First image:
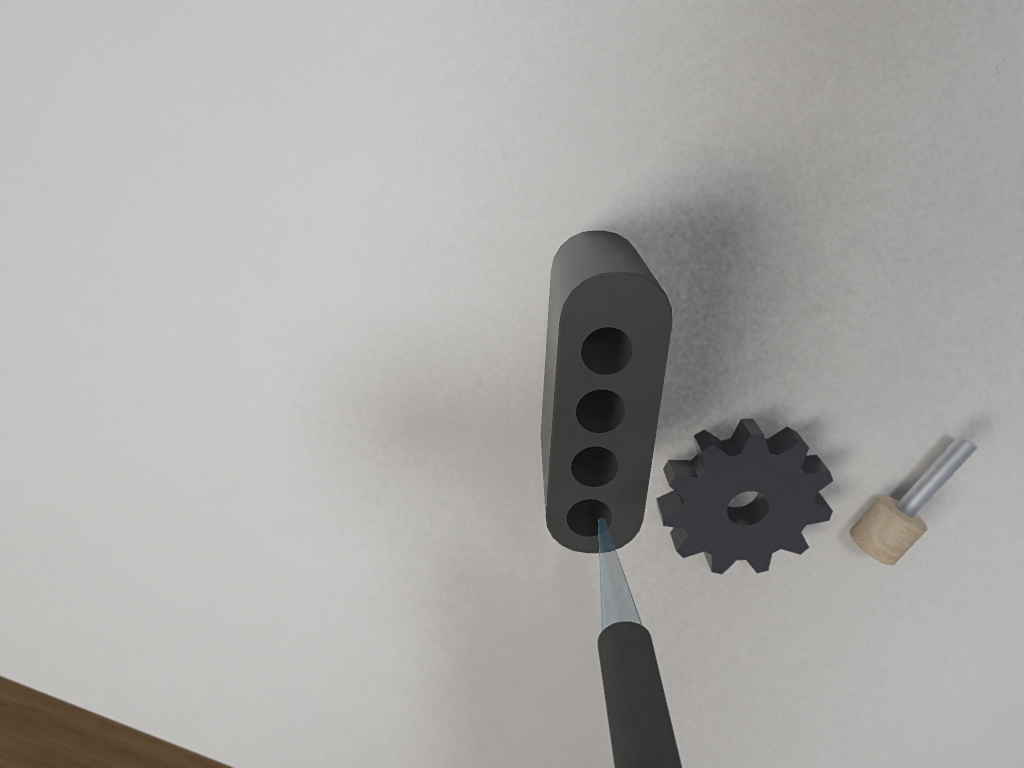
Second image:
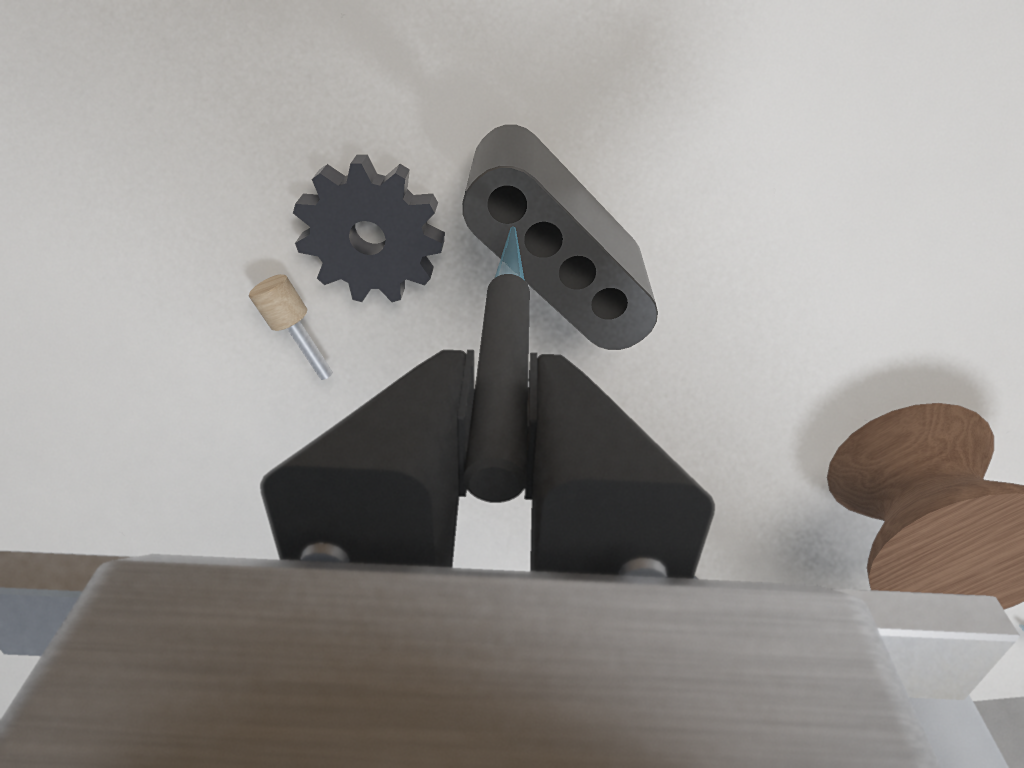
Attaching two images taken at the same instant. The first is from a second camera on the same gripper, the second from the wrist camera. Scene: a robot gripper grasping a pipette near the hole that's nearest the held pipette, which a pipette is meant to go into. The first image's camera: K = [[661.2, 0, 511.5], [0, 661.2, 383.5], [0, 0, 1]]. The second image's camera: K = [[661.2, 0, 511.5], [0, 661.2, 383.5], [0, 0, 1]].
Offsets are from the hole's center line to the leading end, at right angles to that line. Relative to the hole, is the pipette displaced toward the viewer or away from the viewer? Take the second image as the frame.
Away from the viewer
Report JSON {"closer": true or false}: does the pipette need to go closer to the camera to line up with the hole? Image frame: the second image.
{"closer": true}
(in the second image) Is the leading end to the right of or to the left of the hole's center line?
right
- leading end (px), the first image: [601, 520]
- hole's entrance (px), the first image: [589, 518]
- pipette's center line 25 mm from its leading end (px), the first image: [616, 599]
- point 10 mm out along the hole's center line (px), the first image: [593, 545]
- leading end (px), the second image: [513, 229]
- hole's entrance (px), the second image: [507, 204]
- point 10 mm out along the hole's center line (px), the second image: [505, 219]
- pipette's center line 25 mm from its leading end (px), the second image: [509, 271]
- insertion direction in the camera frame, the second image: [0.03, -0.59, 0.80]
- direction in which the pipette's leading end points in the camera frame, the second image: [0.03, -0.59, 0.80]
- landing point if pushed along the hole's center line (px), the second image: [513, 219]
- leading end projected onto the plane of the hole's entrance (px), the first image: [598, 503]
